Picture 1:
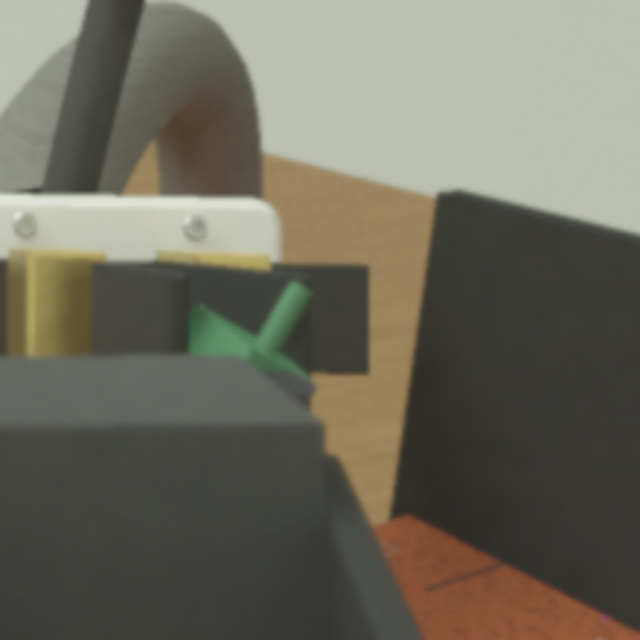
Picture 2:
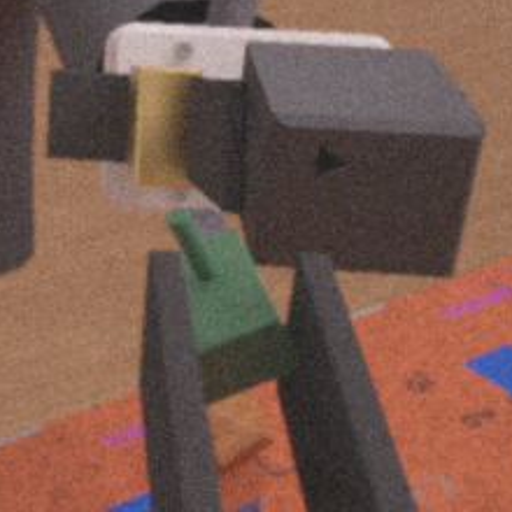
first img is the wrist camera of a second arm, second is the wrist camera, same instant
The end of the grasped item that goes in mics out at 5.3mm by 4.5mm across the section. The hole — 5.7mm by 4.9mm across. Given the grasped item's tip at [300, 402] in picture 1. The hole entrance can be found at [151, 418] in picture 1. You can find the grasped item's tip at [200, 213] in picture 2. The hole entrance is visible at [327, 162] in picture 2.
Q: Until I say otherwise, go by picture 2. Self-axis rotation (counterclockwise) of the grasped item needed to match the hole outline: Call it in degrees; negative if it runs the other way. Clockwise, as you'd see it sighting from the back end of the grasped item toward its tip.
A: -30

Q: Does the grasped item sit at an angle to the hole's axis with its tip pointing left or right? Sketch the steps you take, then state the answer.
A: Tip at [200, 213]
20 mm back along its center line: [223, 308]
If it were straight, that would be at [218, 306]
The difference has a component of 4.6 px right
At about 8.22 px/mm, that's 4.6 / 8.22 = 0.6 mm
Its back end leans asin(0.6 / 20) = 2° that way, so its tip points left
Answer: left

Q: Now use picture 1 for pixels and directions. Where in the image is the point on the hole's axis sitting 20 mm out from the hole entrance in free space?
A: [116, 374]

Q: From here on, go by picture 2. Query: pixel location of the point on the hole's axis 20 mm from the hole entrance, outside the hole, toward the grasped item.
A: [362, 241]

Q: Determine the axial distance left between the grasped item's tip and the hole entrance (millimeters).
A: 13.0 mm

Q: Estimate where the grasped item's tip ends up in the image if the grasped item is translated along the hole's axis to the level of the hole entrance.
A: [190, 165]

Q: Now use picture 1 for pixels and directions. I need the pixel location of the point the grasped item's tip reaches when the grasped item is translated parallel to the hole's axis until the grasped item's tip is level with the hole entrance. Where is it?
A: [340, 434]

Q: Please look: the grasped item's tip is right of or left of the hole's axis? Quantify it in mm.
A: right, 20.4 mm

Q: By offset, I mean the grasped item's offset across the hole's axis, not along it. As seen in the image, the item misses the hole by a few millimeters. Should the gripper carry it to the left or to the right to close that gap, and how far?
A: To the left, 20.4 mm

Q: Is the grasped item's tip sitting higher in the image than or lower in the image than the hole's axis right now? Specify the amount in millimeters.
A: lower, 1.6 mm

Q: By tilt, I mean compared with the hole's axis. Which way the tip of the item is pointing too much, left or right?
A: It points too much to the right.

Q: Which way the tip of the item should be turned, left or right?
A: It should be turned to the left.
